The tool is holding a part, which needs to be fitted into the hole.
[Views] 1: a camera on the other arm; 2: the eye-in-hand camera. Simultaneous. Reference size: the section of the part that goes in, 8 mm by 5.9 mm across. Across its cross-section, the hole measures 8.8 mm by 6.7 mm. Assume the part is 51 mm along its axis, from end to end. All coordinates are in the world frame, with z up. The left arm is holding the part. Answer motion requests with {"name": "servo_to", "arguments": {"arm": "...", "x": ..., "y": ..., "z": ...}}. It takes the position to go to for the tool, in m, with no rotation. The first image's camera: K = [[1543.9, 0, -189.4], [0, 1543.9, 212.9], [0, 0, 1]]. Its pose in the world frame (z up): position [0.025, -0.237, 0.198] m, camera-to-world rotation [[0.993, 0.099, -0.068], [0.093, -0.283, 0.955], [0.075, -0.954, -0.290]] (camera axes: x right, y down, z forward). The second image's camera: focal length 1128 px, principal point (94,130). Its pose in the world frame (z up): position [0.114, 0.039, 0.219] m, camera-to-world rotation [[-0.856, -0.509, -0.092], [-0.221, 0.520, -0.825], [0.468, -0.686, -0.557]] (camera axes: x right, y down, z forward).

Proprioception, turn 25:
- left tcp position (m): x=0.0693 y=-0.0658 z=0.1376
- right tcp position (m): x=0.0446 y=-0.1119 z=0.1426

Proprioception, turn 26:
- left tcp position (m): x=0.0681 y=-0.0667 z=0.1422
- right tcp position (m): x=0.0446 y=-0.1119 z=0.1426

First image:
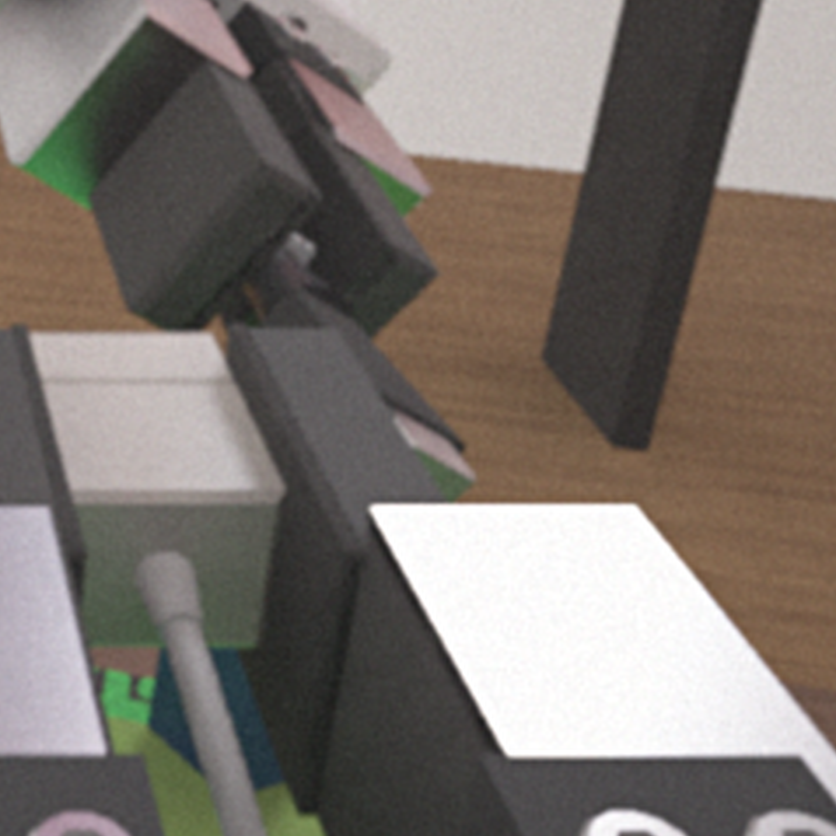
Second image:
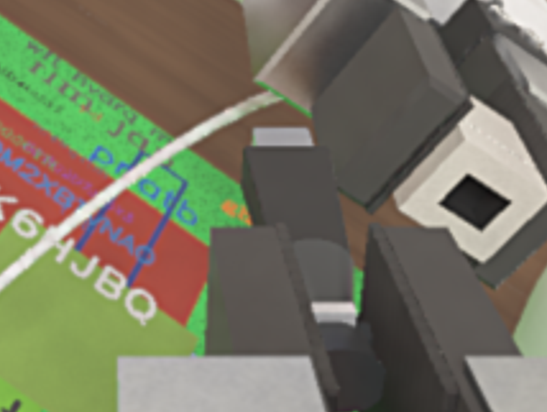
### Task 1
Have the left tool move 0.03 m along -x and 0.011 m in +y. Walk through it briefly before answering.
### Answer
Now at x=0.0681 y=-0.0667 z=0.1422
Move by x=-0.0300 y=0.0110 z=0.0000
x: 0.0681 - 0.0300 = 0.0381
y: -0.0667 + 0.0110 = -0.0557
z: 0.1422 + 0.0000 = 0.1422
So: {"name": "servo_to", "arguments": {"arm": "left", "x": 0.0381, "y": -0.0557, "z": 0.1422}}

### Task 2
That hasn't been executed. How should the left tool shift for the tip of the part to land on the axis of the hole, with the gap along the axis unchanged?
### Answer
{"name": "servo_to", "arguments": {"arm": "left", "x": 0.0378, "y": -0.0708, "z": 0.1486}}

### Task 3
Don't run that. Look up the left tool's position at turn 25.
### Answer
x=0.0693 y=-0.0658 z=0.1376
